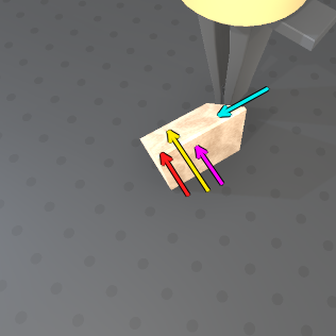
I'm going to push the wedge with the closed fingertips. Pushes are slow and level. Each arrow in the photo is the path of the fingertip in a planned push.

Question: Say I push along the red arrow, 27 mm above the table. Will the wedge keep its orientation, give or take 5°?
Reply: No.
